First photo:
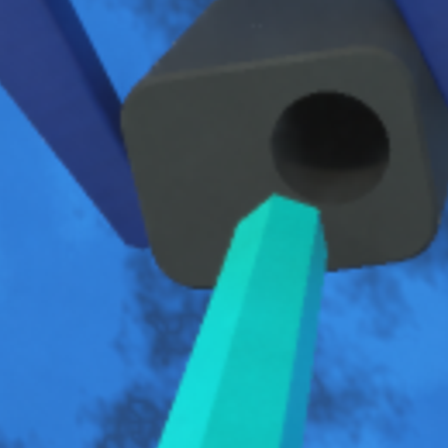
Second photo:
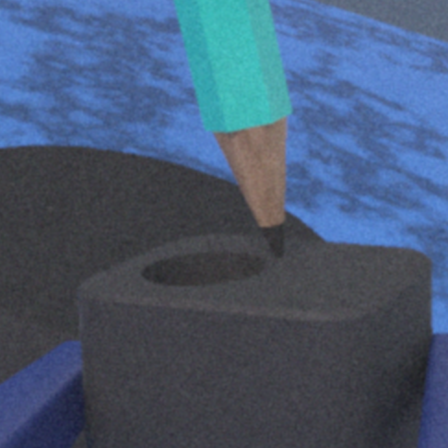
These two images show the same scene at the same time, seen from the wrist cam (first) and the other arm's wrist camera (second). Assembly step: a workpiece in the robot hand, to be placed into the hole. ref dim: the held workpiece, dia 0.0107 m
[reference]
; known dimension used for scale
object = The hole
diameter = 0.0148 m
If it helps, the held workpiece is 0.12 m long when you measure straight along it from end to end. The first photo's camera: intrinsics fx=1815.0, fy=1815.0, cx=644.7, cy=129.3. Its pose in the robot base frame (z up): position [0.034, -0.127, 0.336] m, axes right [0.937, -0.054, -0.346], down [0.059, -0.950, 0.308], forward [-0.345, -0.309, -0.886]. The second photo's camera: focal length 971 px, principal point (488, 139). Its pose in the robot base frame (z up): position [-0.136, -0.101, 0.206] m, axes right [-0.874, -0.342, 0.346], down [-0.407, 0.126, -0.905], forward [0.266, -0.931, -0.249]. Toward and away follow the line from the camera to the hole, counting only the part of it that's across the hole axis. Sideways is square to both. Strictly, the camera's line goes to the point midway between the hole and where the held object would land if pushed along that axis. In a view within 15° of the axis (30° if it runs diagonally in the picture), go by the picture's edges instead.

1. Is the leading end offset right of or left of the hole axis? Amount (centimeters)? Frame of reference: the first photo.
0.12 cm left

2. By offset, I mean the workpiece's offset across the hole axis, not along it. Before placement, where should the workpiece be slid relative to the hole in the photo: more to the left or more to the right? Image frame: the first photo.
It should be slid more to the right.

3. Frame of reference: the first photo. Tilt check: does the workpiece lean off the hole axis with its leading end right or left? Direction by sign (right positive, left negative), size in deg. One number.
-3

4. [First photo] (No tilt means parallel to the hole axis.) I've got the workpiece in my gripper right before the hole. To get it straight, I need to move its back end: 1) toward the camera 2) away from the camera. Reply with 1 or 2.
2

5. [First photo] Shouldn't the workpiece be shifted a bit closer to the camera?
Yes

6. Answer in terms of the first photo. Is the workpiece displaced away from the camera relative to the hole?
Yes

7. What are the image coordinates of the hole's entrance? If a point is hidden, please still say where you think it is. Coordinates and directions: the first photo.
(330, 148)

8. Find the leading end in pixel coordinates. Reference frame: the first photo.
(290, 207)

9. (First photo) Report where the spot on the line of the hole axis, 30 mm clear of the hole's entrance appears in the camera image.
(288, 233)

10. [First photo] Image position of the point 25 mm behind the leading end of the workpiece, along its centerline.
(279, 254)

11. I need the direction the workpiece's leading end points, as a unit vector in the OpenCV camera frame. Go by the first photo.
[-0.14, -0.17, 0.98]

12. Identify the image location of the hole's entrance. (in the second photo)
(205, 267)

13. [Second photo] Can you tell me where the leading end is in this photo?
(279, 255)

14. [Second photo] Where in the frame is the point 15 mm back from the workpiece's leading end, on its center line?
(253, 141)

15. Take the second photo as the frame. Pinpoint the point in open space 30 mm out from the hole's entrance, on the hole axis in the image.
(194, 19)

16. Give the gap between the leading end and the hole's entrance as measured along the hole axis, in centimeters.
0.02

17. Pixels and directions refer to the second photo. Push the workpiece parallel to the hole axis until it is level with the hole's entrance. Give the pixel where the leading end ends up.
(279, 257)

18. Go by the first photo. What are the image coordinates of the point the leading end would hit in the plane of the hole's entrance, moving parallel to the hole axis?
(290, 207)
